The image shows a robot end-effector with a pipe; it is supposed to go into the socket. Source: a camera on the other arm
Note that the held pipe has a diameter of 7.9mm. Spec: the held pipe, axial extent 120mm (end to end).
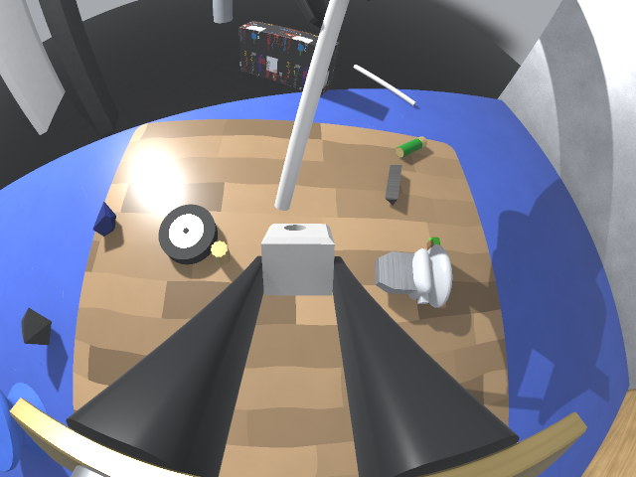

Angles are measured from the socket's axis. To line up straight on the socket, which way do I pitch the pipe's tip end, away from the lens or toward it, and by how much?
Toward the lens, 17°
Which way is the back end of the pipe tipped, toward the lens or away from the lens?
Toward the lens
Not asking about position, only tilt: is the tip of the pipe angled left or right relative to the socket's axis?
left
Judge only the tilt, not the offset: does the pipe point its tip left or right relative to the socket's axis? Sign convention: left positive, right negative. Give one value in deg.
13
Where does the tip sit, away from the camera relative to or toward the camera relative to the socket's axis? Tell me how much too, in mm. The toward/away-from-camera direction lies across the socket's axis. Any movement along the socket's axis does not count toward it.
away, 17 mm
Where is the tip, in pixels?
x=282, y=206
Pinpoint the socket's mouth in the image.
x=295, y=227
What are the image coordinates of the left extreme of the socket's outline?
x=284, y=227
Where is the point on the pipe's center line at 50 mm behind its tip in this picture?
x=306, y=112
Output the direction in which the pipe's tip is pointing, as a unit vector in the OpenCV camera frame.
[-0.26, 0.81, 0.53]
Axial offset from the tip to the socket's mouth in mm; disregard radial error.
7 mm
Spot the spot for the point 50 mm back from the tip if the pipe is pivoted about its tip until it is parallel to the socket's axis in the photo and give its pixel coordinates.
x=281, y=110
